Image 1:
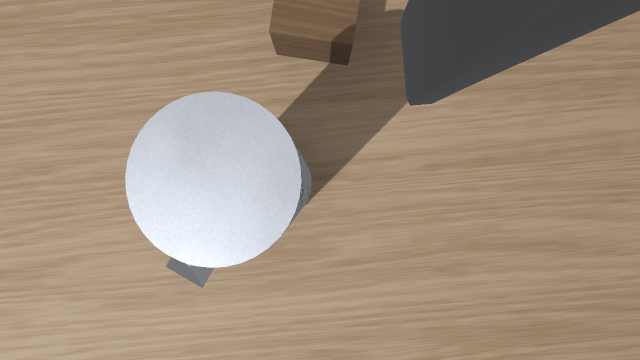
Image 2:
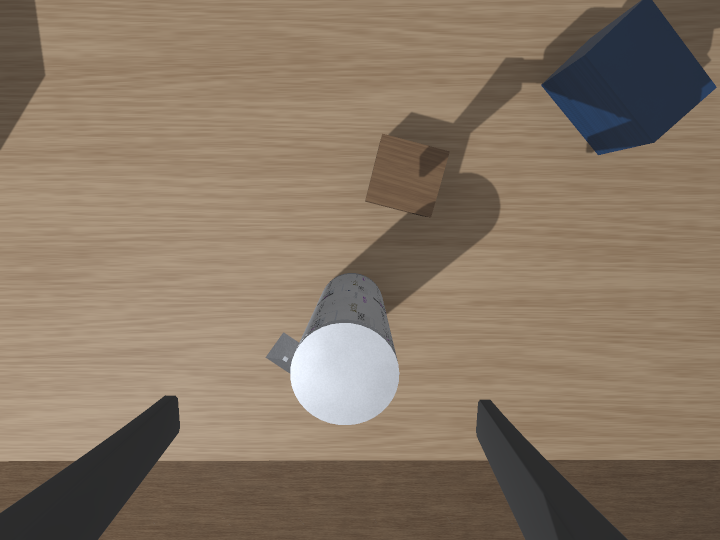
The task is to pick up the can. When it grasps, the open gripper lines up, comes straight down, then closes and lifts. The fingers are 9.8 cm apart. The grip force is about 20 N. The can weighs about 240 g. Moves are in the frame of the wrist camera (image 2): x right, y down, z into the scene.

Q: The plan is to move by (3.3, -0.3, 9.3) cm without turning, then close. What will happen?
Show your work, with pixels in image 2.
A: Open fingertips: (314, 345) and (481, 347)
Their height above the table: 9.6 cm
Way in: a finger hits the can at (305, 384).
Answer: A finger hits the can on the way in.

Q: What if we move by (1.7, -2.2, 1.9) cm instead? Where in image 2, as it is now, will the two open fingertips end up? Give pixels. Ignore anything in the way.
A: (247, 333) and (503, 337)

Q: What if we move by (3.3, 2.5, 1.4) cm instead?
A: (287, 465) and (553, 469)

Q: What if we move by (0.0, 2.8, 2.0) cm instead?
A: (205, 463) and (459, 467)

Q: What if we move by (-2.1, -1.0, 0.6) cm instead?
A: (128, 375) and (411, 379)
